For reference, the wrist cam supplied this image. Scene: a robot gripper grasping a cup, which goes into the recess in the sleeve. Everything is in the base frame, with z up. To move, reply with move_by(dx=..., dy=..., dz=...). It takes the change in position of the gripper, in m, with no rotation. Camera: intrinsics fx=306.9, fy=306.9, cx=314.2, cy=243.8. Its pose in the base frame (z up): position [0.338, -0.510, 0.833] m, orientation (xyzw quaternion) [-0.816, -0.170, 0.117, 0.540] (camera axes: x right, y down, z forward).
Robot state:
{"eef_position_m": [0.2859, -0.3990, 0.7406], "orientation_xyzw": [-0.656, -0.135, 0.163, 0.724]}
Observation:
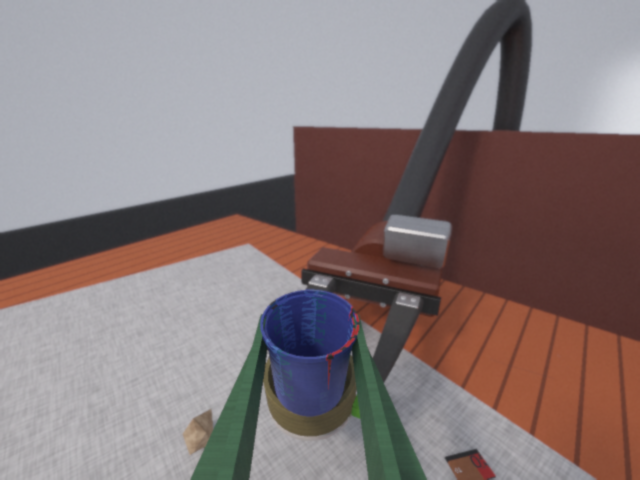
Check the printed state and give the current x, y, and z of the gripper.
[0.2859, -0.3990, 0.7406]
